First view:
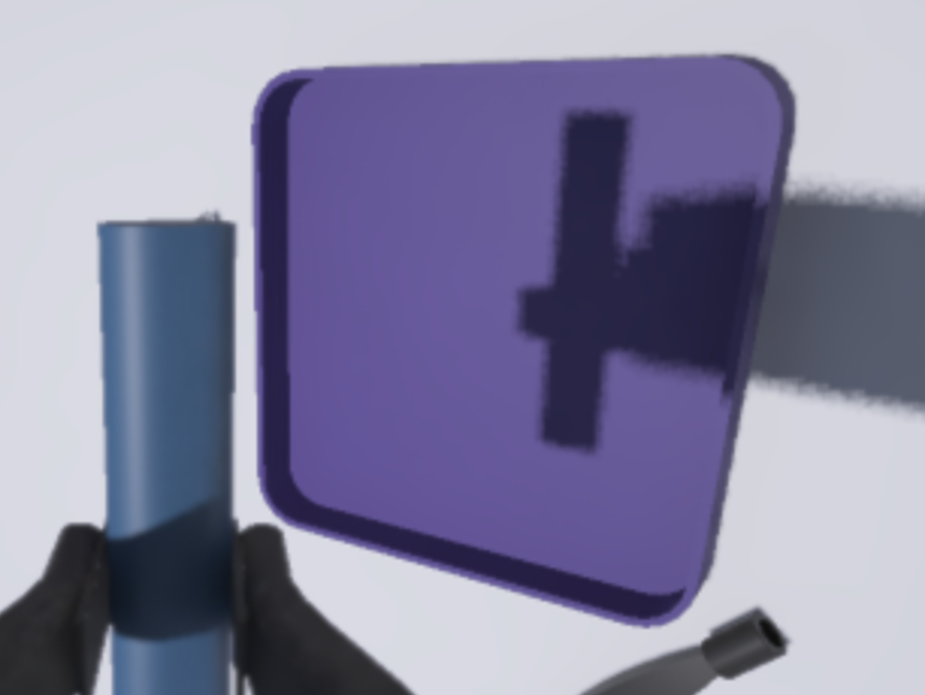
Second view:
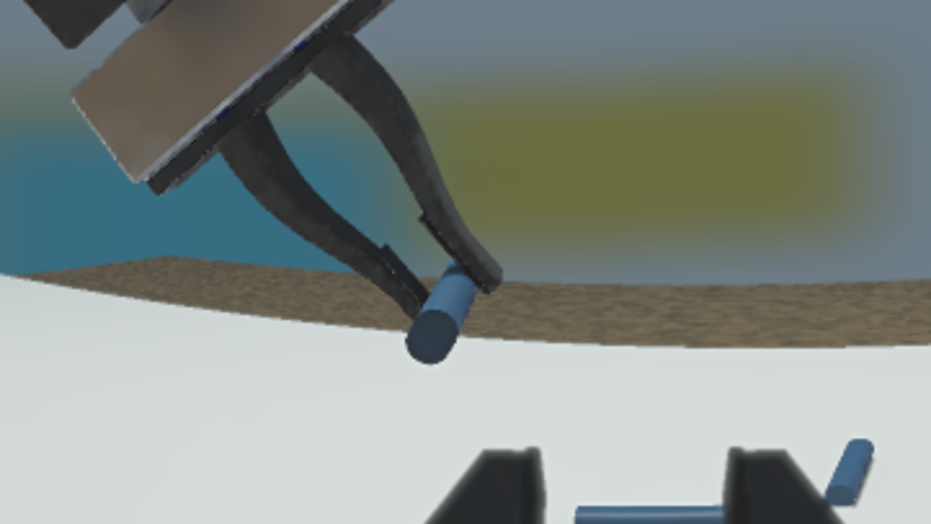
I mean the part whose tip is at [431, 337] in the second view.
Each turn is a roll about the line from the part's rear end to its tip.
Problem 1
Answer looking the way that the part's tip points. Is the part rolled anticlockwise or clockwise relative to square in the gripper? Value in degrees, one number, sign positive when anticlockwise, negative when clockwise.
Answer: -19

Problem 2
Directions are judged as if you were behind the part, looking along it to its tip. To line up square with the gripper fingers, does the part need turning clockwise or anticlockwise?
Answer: Anticlockwise

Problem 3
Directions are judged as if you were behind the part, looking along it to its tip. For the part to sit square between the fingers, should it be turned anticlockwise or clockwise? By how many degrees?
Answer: 19° anticlockwise

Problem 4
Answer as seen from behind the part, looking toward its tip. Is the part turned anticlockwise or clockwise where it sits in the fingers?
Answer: Clockwise
